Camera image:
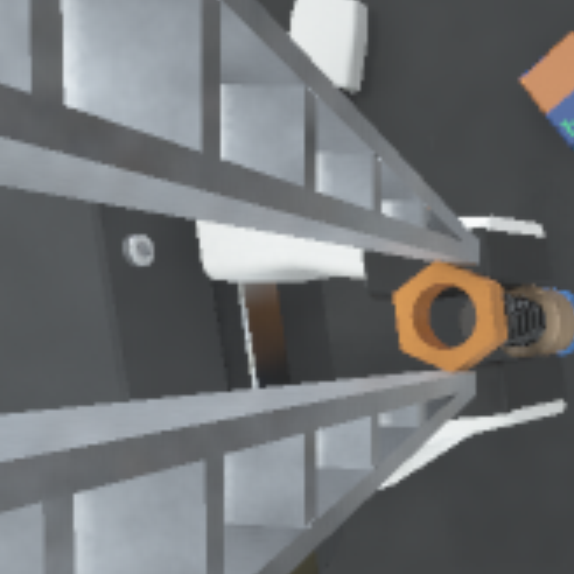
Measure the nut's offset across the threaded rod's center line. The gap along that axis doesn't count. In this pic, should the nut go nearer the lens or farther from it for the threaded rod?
Nearer
